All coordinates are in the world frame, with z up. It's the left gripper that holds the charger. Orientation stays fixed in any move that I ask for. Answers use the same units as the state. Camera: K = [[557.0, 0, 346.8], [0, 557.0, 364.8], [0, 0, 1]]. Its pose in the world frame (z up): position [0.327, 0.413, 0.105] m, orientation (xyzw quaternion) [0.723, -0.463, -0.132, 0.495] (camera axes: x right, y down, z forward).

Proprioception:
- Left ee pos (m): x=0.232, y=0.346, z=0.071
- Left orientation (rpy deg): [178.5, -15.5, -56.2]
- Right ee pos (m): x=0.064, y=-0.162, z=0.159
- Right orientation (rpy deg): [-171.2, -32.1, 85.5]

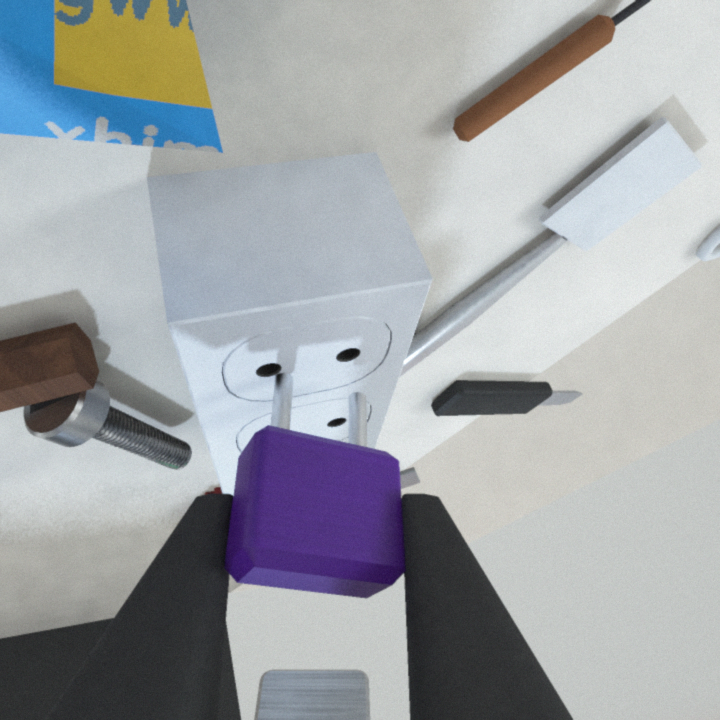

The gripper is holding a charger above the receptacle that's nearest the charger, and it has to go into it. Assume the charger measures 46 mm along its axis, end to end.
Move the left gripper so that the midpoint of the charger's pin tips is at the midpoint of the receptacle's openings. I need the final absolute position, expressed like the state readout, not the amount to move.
x=0.237, y=0.351, z=0.068
